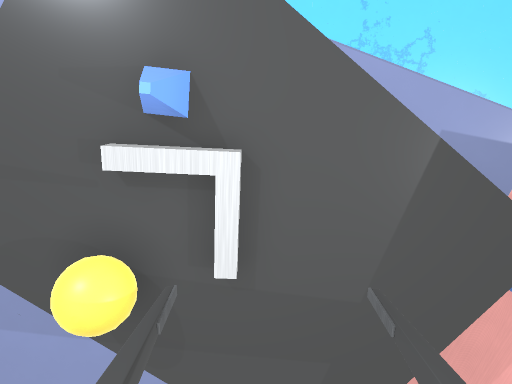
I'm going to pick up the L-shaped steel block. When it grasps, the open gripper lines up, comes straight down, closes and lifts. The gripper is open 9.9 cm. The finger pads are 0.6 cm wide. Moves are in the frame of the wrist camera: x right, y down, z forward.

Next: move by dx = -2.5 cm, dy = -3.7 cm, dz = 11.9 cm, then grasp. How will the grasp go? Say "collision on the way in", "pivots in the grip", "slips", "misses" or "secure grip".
secure grip

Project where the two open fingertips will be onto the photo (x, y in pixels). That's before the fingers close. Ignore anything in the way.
(182, 206) and (292, 208)

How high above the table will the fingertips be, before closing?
0.6 cm

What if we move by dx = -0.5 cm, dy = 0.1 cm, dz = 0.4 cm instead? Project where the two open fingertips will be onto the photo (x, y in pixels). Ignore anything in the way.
(168, 288) and (354, 291)

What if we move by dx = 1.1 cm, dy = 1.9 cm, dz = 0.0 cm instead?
(197, 327) and (387, 329)
